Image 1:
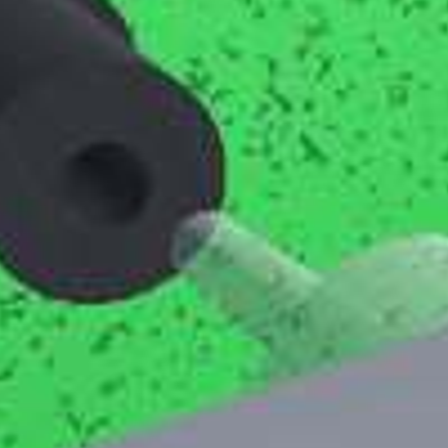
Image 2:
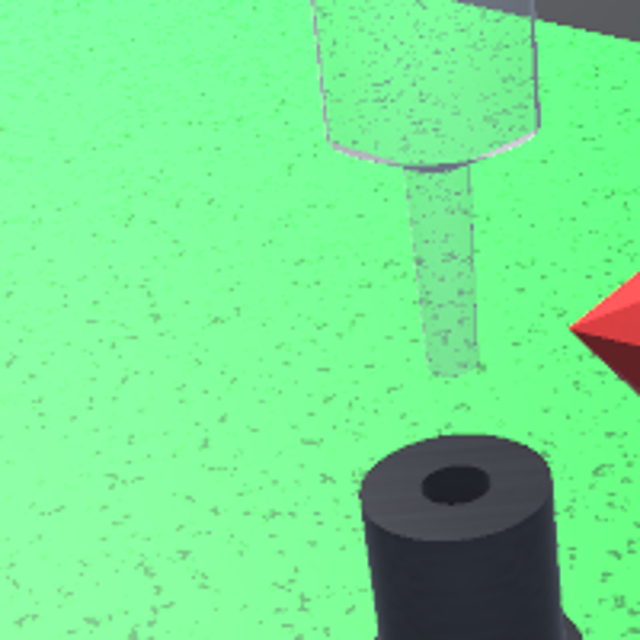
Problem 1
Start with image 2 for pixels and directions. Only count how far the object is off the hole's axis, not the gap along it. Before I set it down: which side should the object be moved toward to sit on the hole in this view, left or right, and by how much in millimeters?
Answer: Left, 0.9 millimeters
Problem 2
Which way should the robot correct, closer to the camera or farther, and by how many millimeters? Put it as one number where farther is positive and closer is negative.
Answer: -1.9 mm
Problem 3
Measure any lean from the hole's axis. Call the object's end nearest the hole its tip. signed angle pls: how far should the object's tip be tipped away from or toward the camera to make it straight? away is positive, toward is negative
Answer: +4°
